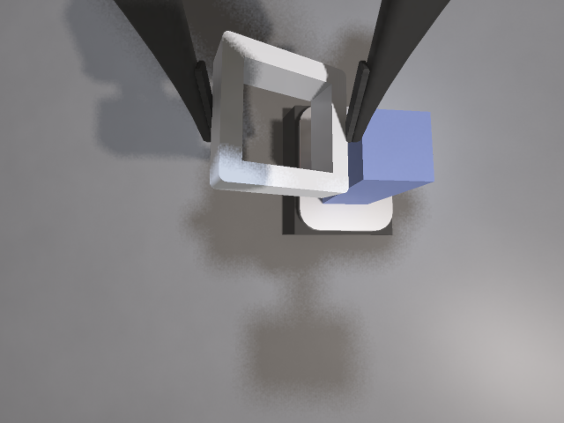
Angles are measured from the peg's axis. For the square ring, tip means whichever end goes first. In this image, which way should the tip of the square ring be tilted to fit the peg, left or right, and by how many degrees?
Right, 21 degrees
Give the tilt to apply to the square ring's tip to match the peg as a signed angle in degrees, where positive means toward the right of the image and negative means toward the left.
+21°
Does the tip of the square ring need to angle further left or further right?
Further right
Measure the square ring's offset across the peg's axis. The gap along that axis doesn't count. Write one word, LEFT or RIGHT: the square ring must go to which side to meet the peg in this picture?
RIGHT
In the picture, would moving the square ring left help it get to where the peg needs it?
No
